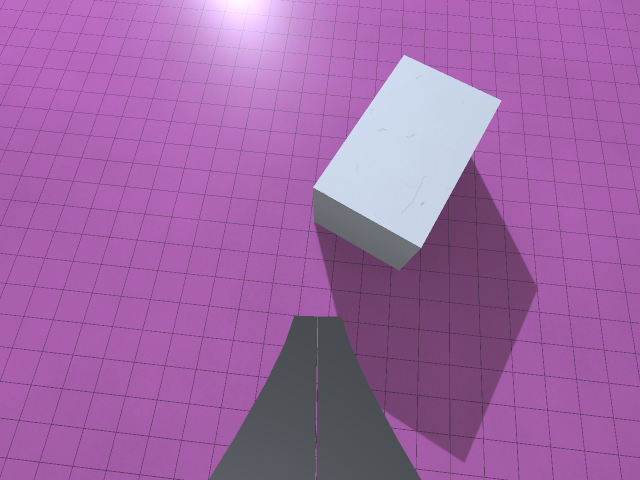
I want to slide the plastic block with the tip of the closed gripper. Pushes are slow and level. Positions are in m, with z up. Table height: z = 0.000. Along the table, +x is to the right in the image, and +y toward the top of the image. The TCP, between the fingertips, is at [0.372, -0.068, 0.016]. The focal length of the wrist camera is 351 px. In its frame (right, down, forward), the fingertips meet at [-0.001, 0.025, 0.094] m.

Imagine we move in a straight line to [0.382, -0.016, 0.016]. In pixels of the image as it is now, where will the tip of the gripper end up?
[350, 162]

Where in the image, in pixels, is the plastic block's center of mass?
[401, 165]

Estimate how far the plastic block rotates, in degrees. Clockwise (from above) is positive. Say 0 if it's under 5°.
23

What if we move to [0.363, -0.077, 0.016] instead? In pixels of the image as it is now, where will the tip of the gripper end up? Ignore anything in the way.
[279, 368]
